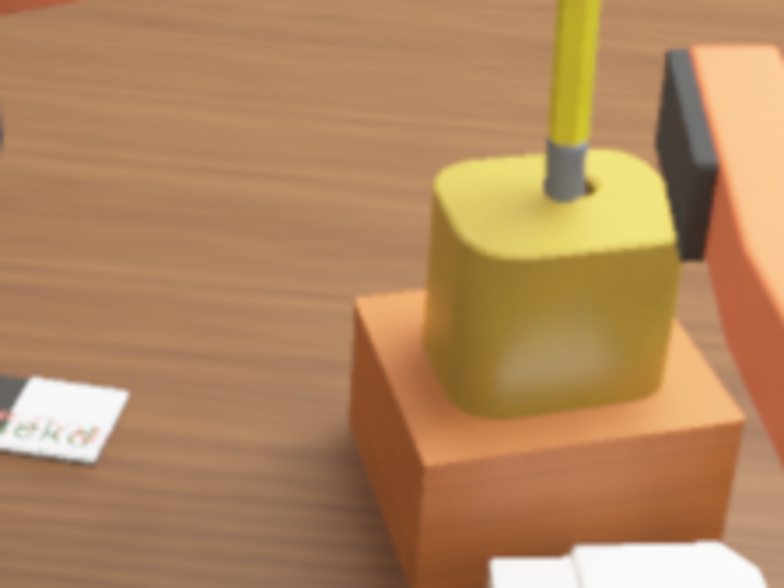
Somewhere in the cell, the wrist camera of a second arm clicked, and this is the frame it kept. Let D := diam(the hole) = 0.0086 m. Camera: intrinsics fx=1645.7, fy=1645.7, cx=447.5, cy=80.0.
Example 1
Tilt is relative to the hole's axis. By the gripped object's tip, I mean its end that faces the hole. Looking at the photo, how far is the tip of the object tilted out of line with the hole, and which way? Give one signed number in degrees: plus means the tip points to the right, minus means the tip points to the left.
2°

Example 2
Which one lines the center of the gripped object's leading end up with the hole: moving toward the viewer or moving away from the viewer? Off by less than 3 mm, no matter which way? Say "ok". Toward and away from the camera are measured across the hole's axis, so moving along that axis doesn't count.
Away

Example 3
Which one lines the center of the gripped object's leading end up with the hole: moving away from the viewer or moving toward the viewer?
Away

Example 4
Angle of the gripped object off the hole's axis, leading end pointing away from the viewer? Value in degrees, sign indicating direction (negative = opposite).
-3

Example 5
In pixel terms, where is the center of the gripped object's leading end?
[562, 196]

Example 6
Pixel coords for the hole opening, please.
[573, 183]

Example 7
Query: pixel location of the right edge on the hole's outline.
[596, 186]

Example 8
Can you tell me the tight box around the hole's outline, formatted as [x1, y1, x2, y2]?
[550, 172, 596, 195]

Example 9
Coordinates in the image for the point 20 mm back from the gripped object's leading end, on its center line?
[570, 97]

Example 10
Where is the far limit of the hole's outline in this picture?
[575, 172]

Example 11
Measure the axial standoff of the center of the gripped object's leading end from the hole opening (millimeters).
0

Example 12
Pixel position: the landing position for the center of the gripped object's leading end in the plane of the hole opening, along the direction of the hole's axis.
[562, 197]
